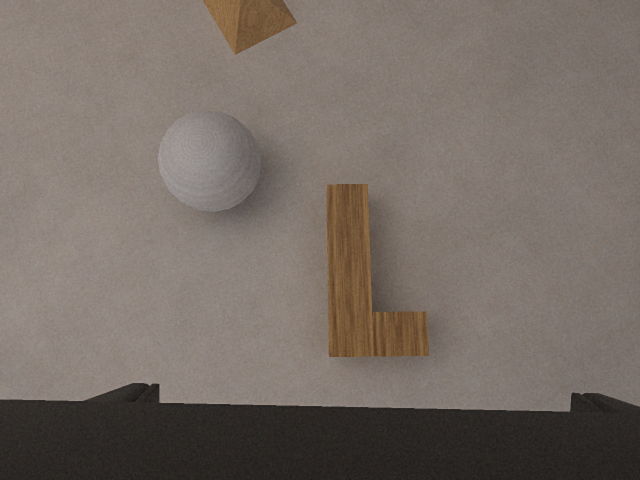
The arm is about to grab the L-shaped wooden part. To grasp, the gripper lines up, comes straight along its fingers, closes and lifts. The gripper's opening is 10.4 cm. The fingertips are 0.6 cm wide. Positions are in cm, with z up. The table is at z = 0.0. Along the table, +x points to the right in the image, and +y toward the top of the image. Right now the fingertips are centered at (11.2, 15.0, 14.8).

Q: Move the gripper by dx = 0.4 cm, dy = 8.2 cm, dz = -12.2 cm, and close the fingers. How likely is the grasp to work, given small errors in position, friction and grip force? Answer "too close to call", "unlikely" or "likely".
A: too close to call

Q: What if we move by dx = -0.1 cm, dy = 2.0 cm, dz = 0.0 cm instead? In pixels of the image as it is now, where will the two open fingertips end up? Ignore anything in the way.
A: (162, 315) and (558, 323)

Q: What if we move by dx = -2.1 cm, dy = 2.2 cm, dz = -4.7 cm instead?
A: (153, 310) and (433, 316)

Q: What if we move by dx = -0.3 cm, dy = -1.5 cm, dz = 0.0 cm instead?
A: (145, 457) and (565, 466)

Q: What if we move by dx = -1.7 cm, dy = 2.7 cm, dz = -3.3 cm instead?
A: (150, 294) and (454, 300)
